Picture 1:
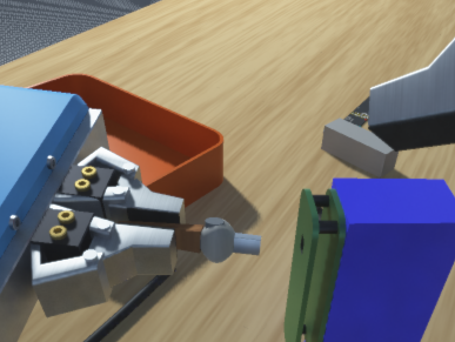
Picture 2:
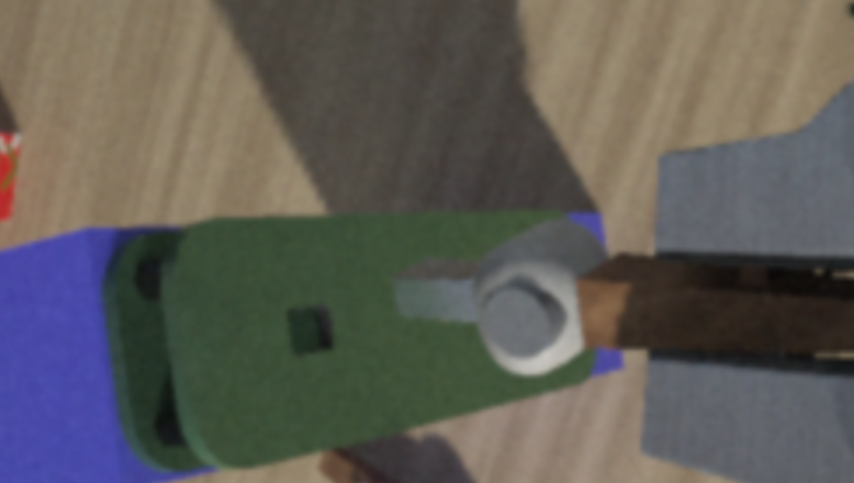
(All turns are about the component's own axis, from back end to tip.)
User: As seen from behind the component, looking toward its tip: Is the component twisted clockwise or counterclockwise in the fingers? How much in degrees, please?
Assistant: counterclockwise, 20 deg
